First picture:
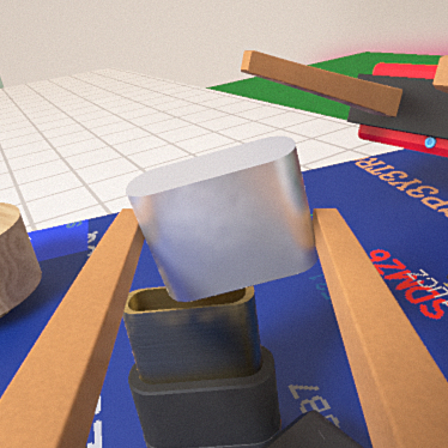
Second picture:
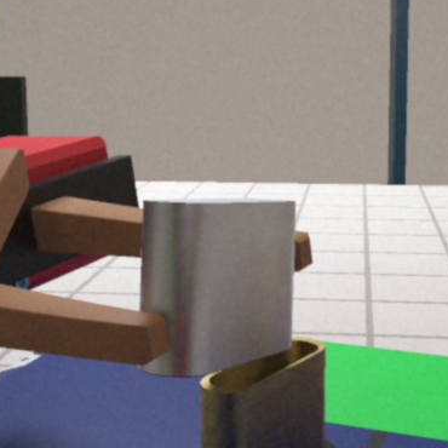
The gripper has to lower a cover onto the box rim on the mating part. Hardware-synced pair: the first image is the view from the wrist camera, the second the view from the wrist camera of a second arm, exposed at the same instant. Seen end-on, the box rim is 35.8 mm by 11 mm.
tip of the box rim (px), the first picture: [186, 296]
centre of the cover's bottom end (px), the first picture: [242, 270]
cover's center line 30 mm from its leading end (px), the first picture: [209, 166]
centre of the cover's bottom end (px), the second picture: [219, 356]
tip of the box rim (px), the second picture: [266, 362]
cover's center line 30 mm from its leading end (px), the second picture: [224, 202]
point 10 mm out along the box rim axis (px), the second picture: [266, 316]
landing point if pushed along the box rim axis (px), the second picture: [219, 386]
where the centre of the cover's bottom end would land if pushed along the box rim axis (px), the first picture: [245, 290]

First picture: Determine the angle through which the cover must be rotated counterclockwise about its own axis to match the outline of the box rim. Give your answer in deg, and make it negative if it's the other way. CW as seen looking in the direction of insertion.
-4

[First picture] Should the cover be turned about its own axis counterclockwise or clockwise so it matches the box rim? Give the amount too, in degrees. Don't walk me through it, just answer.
clockwise, 4°

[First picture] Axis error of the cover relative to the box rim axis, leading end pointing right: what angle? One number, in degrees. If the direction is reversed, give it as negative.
8

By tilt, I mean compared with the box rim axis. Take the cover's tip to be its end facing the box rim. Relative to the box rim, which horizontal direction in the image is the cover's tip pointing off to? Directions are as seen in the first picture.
Right

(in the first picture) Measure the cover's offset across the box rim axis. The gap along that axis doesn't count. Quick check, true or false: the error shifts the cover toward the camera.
True

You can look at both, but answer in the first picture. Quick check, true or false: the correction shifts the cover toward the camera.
False

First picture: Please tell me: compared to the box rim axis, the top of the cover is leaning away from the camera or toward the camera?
toward

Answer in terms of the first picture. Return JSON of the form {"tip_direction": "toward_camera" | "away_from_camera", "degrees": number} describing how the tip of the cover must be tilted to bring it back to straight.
{"tip_direction": "toward_camera", "degrees": 2}

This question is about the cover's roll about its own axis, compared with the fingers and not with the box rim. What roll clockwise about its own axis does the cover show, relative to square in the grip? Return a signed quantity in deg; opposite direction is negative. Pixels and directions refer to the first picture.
-4

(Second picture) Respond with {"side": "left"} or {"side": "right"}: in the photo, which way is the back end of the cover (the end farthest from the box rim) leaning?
{"side": "right"}

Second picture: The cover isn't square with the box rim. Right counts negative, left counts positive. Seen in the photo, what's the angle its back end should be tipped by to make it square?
2°

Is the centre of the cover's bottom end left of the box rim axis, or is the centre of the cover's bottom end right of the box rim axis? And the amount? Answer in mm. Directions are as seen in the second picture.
left, 9.5 mm

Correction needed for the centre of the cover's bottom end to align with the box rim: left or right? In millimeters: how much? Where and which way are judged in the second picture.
right, 9.5 mm
